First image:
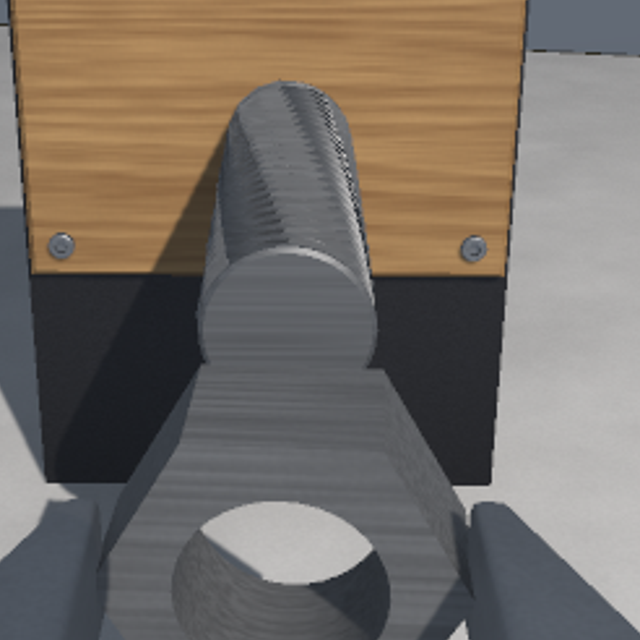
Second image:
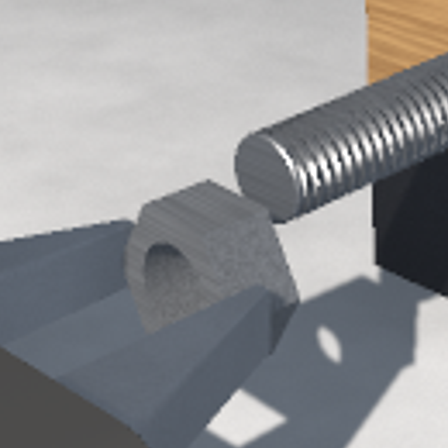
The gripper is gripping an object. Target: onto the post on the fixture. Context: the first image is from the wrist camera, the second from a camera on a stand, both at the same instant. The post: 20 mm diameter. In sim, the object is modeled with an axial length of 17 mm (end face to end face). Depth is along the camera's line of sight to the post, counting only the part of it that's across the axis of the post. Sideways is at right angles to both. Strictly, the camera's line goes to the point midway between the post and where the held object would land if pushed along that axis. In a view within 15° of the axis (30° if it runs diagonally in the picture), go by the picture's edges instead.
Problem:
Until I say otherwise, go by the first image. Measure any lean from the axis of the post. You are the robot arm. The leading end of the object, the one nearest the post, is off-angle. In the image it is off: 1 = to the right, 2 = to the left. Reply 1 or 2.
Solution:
1
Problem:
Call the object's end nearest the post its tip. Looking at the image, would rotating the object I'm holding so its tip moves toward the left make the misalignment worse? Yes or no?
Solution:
No
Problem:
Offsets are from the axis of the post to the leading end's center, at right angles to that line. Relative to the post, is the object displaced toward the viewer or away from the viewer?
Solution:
Away from the viewer
